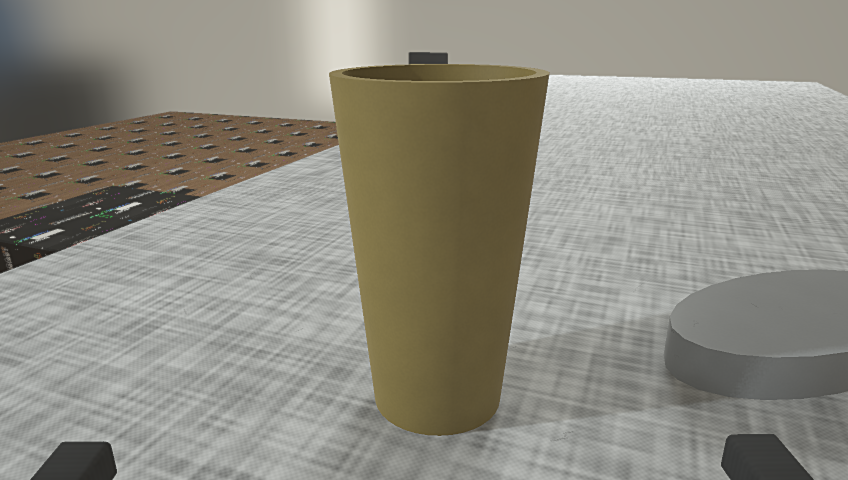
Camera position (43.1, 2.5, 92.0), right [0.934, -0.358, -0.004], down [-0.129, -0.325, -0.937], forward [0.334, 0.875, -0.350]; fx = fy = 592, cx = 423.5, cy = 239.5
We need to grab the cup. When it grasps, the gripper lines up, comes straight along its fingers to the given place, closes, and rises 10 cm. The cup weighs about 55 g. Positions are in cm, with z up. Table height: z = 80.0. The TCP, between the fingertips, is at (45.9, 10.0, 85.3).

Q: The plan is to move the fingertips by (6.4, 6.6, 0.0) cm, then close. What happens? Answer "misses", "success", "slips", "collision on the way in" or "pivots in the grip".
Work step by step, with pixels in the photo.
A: Open fingertips: (375, 259) and (711, 256)
Their height above the table: 5.3 cm
Way in: a finger hits the cup at (372, 264).
Answer: collision on the way in

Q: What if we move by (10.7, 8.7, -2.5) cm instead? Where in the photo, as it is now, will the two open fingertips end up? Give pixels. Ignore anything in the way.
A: (472, 286) and (745, 283)

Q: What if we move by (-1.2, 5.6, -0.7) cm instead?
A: (87, 345) and (498, 341)
